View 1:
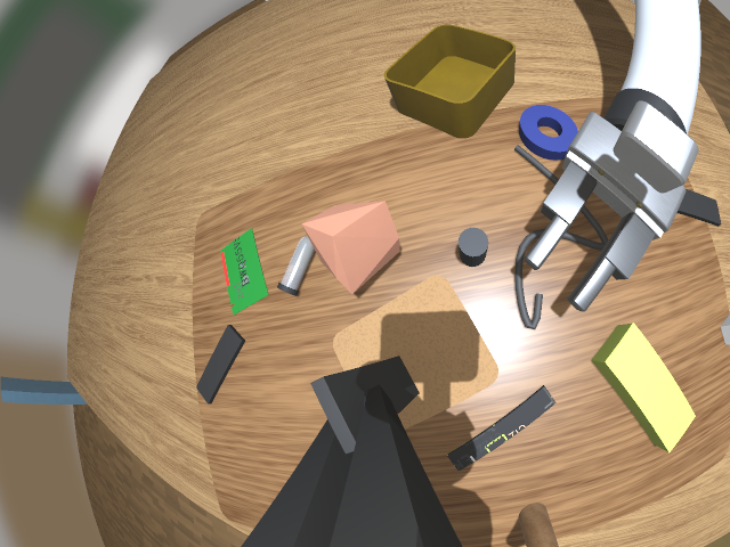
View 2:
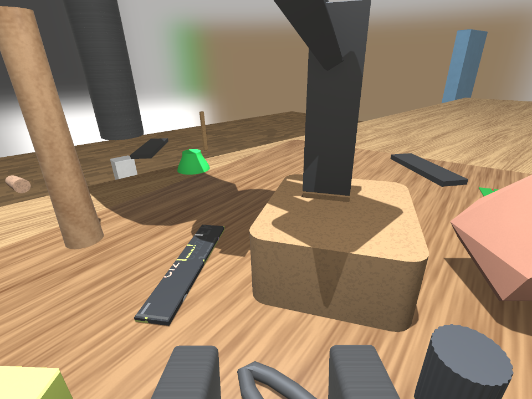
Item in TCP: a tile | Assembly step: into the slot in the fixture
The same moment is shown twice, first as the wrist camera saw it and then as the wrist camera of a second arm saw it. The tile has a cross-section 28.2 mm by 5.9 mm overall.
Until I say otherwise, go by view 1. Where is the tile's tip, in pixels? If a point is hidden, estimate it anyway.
x=405, y=376

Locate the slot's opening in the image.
x=405, y=377

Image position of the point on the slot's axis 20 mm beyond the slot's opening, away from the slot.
x=398, y=381

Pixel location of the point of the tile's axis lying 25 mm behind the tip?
x=394, y=382

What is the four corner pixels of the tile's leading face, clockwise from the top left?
x=391, y=359, x=399, y=355, x=419, y=393, x=411, y=396

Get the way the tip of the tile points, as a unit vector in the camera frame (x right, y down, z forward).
[0.39, 0.18, 0.90]

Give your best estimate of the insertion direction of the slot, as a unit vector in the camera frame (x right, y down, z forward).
[0.35, 0.20, 0.92]

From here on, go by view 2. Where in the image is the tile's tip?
x=326, y=192

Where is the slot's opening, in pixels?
x=325, y=197

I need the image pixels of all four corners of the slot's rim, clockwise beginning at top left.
x=303, y=192, x=349, y=197, x=349, y=202, x=301, y=197

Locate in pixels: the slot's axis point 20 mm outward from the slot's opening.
x=327, y=166

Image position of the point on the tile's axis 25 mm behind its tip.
x=329, y=151

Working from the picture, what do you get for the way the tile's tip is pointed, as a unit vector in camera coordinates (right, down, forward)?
[0.01, 0.93, 0.37]

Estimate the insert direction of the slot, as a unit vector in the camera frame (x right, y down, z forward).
[0.02, 0.91, 0.42]

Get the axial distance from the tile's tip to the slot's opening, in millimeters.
4.3

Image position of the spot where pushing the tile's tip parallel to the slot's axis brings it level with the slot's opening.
x=325, y=198

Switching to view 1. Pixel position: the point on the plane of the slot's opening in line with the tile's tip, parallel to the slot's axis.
x=406, y=375

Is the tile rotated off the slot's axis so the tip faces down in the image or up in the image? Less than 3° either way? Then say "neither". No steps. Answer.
neither

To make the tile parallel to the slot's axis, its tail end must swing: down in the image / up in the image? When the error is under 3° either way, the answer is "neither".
neither

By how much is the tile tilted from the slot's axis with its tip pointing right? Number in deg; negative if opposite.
3

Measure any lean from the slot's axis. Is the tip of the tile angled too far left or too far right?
Too far right
